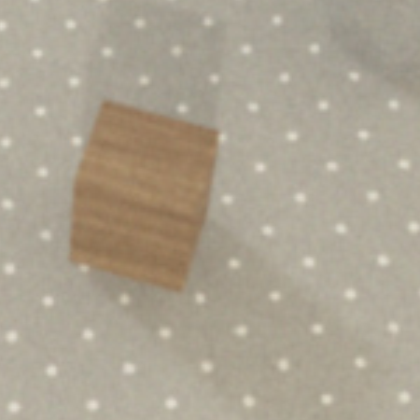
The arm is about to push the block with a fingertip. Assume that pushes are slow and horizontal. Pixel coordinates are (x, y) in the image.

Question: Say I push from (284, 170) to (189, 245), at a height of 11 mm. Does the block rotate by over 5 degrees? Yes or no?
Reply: Yes
